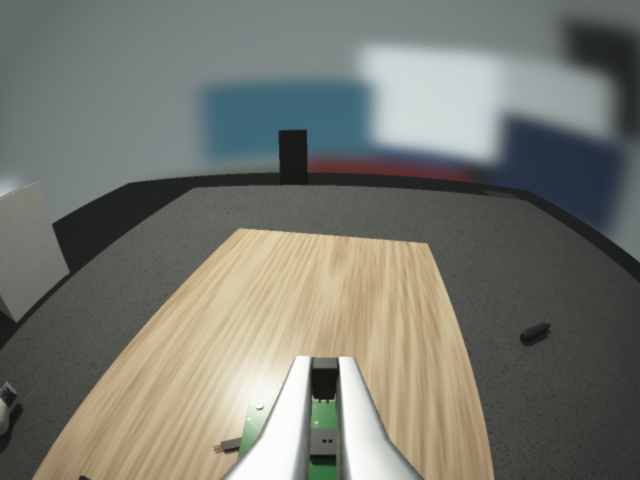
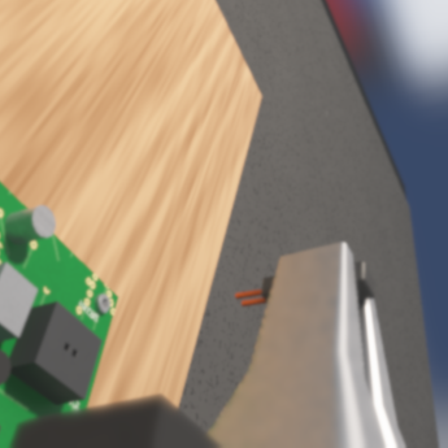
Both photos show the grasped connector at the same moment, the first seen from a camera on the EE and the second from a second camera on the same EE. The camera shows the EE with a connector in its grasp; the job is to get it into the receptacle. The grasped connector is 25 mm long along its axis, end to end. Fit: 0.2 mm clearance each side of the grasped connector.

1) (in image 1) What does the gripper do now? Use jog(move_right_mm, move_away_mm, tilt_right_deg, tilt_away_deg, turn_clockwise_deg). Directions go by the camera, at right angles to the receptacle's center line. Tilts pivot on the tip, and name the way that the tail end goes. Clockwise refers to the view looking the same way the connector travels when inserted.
jog(2.3, -1.1, 0, 4, 0)
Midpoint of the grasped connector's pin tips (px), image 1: (323, 402)
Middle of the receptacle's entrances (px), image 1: (327, 441)
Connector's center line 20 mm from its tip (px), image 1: (324, 372)
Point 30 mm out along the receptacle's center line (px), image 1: (330, 414)
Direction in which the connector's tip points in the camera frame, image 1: [0.00, 0.86, 0.52]
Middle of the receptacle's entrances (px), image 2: (71, 350)
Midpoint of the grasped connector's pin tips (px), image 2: (239, 300)
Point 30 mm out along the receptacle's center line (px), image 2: (207, 320)
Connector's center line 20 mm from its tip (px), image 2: (342, 284)
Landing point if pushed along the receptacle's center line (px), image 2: (66, 339)
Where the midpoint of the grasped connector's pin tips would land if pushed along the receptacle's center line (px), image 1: (322, 438)
